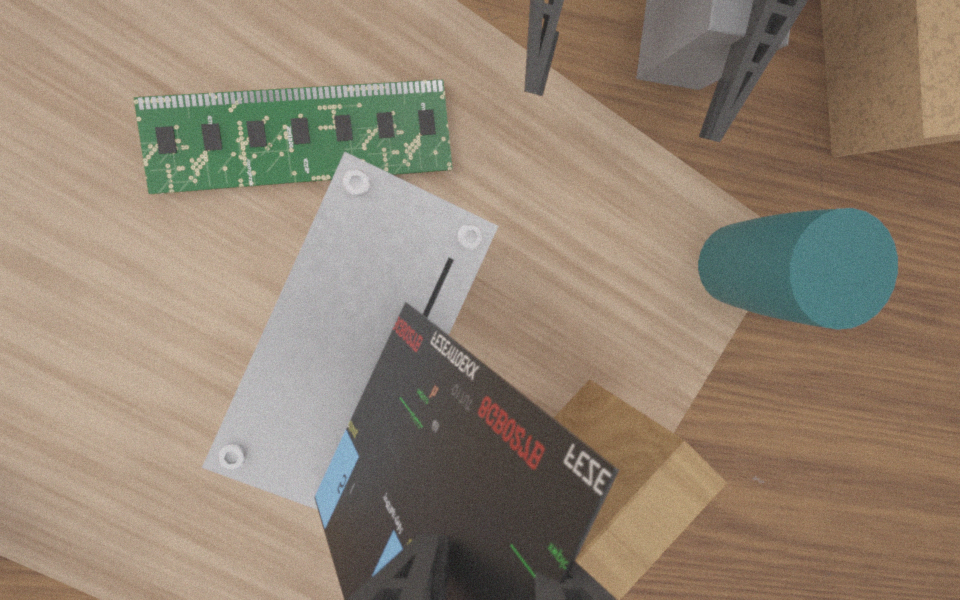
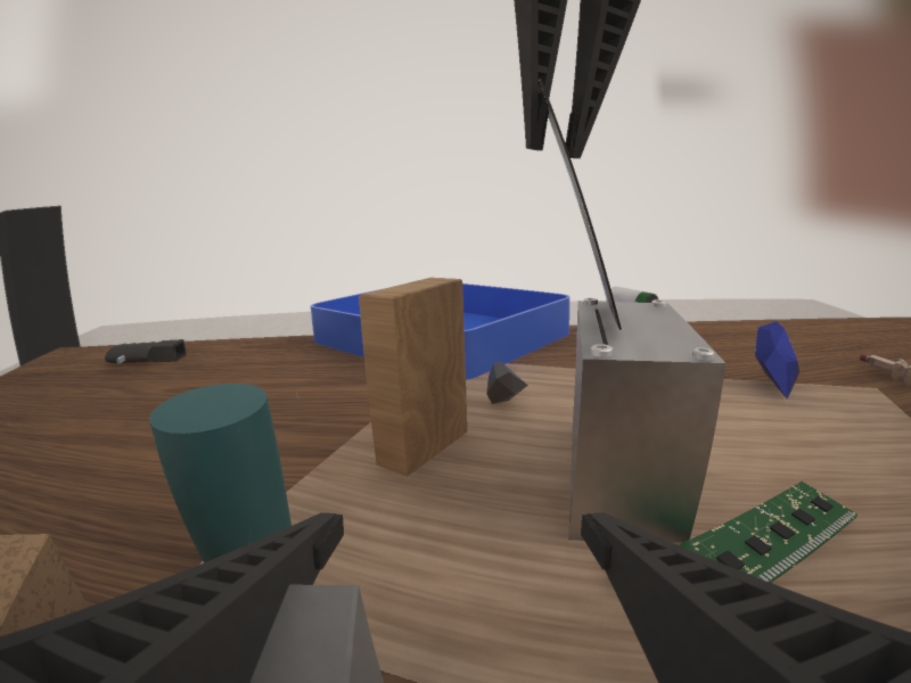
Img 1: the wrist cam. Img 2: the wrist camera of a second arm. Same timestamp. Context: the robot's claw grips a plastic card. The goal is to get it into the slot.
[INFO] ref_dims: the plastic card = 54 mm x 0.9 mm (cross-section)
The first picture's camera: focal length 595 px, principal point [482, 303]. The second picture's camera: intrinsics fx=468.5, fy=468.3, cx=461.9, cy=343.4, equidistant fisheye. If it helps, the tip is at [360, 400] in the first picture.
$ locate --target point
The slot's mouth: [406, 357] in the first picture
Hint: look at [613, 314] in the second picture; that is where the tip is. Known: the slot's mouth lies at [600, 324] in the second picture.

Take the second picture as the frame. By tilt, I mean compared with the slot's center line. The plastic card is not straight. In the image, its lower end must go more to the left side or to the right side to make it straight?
left

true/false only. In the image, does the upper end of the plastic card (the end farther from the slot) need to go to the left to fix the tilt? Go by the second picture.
false

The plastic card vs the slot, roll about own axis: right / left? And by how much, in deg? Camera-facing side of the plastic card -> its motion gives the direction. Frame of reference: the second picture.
0 degrees

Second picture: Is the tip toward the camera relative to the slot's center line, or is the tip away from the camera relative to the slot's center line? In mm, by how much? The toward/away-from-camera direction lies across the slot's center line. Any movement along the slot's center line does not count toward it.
away, 14.6 mm

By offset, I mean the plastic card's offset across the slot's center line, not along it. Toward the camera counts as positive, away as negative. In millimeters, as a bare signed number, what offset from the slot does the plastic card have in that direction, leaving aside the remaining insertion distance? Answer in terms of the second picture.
-14.6

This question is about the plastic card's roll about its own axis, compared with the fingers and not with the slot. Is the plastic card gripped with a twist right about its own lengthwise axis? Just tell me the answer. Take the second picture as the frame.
no

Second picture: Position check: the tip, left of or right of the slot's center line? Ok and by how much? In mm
right, 4.6 mm

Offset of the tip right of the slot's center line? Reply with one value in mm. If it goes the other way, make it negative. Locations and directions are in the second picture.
4.6
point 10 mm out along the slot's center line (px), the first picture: [407, 365]
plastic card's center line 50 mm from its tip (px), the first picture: [424, 509]
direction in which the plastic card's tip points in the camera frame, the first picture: [-0.40, -0.23, 0.89]
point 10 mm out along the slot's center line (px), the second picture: [601, 297]
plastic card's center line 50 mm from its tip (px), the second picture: [575, 187]
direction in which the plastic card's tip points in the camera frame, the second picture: [0.31, 0.93, 0.18]
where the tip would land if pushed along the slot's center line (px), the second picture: [613, 316]
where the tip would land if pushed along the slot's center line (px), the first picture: [360, 399]
